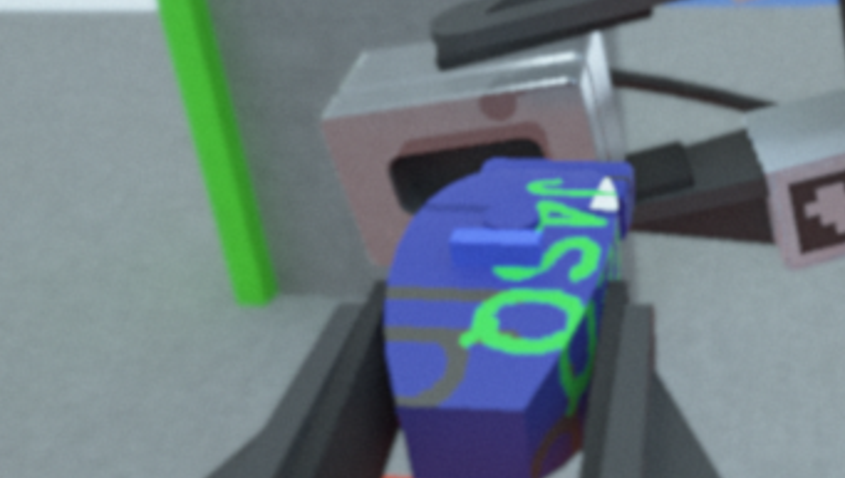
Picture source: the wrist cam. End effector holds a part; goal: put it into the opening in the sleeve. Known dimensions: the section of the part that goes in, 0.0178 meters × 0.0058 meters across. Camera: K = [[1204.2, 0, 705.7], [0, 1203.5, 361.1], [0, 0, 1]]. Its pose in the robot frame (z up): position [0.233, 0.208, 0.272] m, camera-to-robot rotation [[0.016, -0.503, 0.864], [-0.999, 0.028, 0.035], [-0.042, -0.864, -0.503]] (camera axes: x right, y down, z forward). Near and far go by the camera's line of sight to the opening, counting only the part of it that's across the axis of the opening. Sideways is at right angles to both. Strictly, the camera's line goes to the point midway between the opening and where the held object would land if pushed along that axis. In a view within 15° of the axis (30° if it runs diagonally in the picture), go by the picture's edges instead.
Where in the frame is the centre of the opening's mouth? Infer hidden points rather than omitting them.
[469, 177]

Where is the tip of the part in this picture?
[560, 181]

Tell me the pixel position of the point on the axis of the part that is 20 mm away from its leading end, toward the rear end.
[529, 268]

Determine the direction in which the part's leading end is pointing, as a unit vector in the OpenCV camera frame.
[0.07, -0.58, 0.81]

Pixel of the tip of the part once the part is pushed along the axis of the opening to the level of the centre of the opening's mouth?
[573, 130]

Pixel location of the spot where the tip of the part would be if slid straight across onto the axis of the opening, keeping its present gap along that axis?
[450, 230]

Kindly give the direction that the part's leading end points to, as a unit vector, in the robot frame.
[0.99, -0.05, 0.09]

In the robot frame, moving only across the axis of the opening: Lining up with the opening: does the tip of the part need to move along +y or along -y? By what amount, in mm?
+y, 14.4 mm

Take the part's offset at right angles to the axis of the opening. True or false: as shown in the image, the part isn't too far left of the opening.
True

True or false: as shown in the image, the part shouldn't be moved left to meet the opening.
False

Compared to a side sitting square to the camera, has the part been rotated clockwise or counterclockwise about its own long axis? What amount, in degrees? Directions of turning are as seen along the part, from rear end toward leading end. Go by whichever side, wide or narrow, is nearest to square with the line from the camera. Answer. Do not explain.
counterclockwise, 21°

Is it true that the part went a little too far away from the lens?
No

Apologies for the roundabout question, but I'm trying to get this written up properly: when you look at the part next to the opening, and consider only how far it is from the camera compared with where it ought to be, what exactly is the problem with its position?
It's too close to the camera

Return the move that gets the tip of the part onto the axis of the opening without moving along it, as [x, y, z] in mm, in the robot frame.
[0.6, 14.4, -6.2]

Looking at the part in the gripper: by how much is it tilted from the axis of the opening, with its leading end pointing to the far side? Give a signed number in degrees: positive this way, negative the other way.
-1

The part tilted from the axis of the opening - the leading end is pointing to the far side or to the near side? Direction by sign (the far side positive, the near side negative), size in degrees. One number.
-1

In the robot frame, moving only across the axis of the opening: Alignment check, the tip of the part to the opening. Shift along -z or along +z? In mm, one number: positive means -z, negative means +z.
6.2

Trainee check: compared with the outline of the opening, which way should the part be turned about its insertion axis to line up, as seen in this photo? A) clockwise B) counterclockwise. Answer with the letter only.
B
